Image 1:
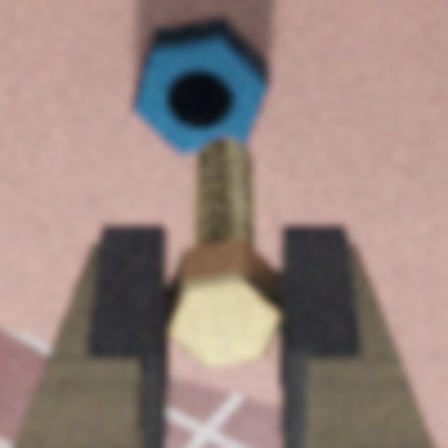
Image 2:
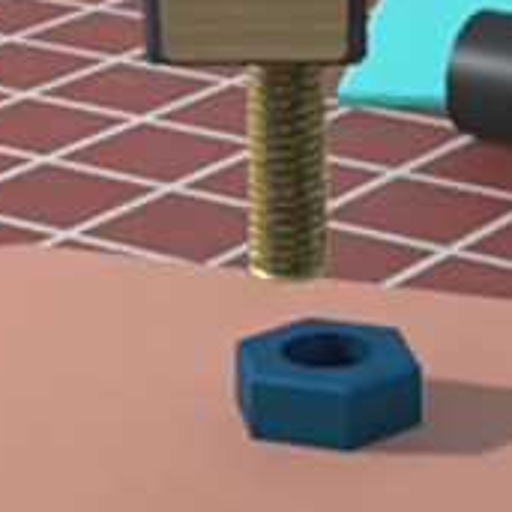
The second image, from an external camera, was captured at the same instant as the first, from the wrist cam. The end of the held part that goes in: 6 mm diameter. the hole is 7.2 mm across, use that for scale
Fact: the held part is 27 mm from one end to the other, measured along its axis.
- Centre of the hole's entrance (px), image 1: (199, 100)
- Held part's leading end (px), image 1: (224, 161)
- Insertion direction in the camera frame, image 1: [0.04, -0.56, 0.83]
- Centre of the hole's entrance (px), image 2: (327, 350)
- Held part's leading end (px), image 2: (289, 268)
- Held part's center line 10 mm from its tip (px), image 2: (287, 140)
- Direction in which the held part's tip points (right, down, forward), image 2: [0.03, 0.95, 0.31]
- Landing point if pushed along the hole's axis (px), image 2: (291, 364)
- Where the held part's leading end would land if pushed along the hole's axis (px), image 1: (227, 122)
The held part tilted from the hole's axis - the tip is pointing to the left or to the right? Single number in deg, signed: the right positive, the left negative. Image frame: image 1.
-2
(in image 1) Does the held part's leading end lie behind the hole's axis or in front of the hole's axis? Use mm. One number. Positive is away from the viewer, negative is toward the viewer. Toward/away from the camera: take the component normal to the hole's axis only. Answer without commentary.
+2
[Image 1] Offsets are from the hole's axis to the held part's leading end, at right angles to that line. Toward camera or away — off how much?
2 mm away from the camera.
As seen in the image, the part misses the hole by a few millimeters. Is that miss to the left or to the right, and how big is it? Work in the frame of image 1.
To the right, 3 mm
